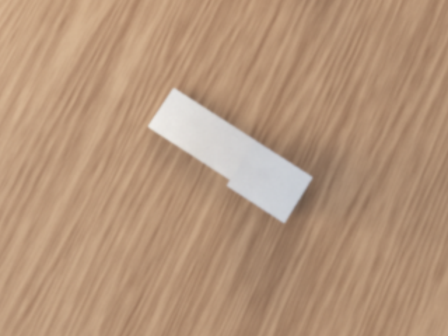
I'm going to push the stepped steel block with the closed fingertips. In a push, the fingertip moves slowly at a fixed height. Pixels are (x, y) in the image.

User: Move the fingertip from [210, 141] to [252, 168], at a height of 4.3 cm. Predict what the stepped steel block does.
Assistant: It slides along with almost no turn.
